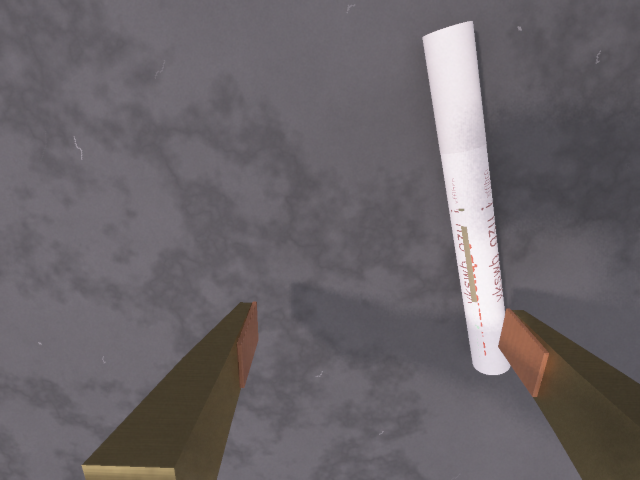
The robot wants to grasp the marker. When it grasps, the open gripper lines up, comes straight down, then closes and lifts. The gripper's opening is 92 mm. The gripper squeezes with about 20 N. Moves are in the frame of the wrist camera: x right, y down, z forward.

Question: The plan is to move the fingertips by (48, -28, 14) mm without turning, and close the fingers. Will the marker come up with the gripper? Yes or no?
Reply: Yes

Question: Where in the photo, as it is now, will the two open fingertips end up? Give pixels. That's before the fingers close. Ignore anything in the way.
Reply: (377, 246) and (599, 251)
